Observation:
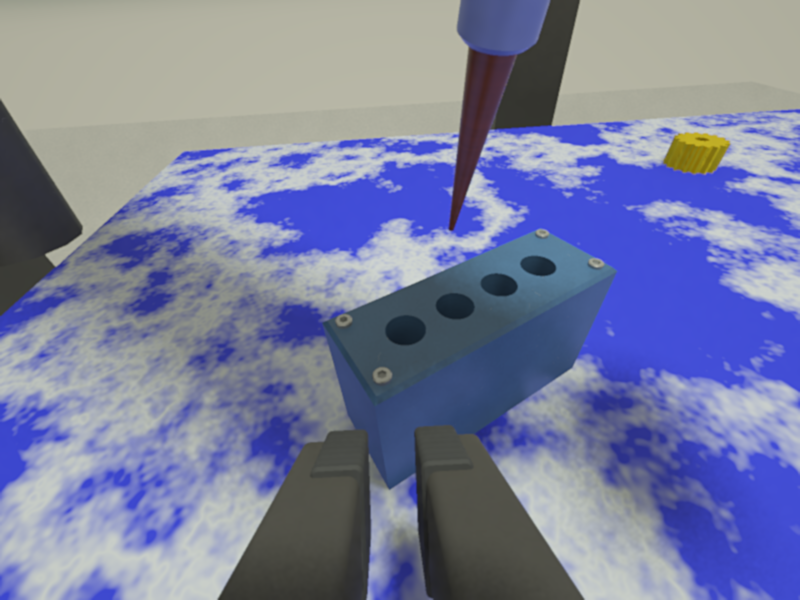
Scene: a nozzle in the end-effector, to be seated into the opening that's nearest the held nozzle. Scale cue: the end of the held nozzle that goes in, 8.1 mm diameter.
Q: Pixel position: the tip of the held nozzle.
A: x=451, y=229
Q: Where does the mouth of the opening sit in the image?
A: x=455, y=305
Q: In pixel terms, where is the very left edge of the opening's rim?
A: x=435, y=304
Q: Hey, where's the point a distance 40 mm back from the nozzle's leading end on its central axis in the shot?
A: x=491, y=55
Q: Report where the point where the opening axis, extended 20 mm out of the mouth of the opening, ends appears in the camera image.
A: x=459, y=254
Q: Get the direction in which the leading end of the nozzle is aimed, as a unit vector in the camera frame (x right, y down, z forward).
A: [-0.04, 0.54, 0.84]
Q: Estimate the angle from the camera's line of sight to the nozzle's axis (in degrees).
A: 45 degrees
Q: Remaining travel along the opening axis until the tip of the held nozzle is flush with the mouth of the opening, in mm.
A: 30.0 mm
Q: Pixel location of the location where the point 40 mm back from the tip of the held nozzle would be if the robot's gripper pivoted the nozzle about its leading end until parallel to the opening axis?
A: x=462, y=36
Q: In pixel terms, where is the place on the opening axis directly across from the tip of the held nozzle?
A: x=461, y=223
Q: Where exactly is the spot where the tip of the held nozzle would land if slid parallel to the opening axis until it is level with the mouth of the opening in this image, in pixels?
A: x=446, y=312
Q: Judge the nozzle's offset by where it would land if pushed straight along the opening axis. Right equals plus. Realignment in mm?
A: 2.7 mm
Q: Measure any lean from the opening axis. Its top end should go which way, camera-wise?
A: Away from the camera.
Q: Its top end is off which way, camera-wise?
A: Toward the camera.
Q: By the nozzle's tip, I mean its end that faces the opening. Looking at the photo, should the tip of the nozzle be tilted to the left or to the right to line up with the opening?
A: To the right.
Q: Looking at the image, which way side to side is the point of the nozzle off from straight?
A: Left
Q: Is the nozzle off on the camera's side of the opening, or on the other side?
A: the camera's side
